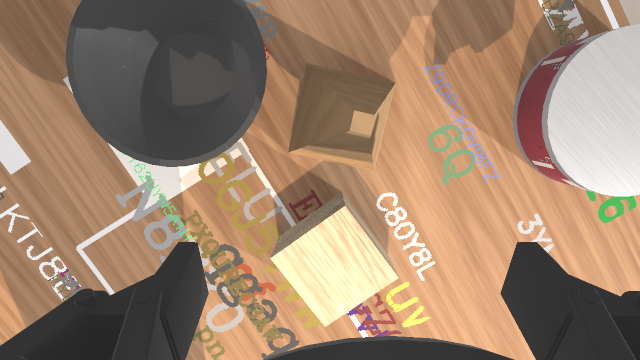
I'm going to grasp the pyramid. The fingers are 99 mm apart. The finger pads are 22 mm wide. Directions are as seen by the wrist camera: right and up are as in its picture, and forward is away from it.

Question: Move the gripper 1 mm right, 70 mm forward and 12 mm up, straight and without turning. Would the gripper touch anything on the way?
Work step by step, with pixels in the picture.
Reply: Path of the gripper's tip: [355, 268] to [343, 212]
Height above the table: 111 mm to 40 mm
Nothing is in the way.
Answer: No

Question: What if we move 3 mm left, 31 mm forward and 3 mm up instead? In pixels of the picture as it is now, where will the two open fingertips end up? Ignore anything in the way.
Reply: [219, 242] and [461, 242]

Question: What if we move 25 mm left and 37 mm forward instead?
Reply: [172, 248] and [405, 248]

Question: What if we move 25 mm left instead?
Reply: [127, 269] and [431, 269]

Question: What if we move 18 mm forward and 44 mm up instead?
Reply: [218, 139] and [483, 138]

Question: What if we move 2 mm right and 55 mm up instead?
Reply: [210, 100] and [514, 99]

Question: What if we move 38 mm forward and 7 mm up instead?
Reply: [231, 232] and [462, 232]

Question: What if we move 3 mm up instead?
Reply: [203, 260] and [508, 260]
